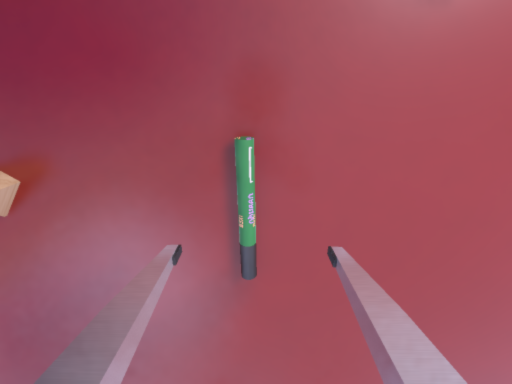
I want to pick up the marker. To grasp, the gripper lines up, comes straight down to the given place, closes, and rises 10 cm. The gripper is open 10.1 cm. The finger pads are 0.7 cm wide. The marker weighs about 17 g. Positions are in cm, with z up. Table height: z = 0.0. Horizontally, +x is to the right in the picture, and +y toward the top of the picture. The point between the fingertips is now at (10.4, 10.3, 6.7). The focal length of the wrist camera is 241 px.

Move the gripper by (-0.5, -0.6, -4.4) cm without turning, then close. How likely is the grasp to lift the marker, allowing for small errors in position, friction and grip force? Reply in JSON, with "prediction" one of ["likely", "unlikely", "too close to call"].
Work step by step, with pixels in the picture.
Open fingertips: (191, 224) and (306, 225)
Their height above the table: 2.3 cm
Way in: clear.
Between the pads: nothing. They close 0.7 cm short of it.
Answer: {"prediction": "unlikely"}
